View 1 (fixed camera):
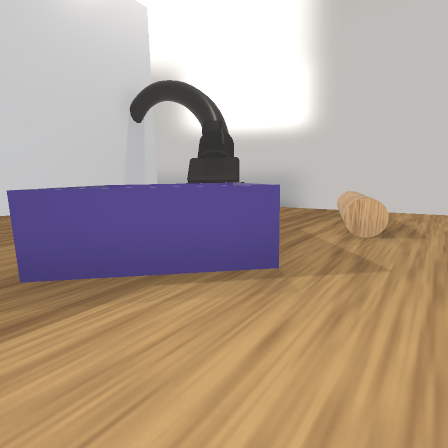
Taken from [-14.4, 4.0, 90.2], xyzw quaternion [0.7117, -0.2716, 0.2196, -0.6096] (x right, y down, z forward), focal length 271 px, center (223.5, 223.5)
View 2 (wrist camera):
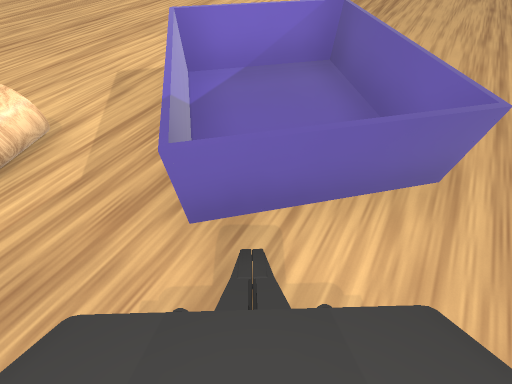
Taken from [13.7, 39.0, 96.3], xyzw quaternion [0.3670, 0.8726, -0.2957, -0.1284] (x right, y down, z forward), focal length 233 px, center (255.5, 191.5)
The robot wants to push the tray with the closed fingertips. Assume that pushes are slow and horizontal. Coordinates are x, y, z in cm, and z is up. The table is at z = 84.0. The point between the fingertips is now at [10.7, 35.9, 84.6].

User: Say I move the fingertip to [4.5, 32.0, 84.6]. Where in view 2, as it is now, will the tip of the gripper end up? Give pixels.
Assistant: [274, 164]

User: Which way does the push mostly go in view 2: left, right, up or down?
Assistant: up

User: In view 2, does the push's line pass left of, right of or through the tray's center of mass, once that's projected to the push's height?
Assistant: Through it

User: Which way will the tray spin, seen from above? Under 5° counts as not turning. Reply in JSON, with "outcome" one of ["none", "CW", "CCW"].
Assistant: {"outcome": "none"}
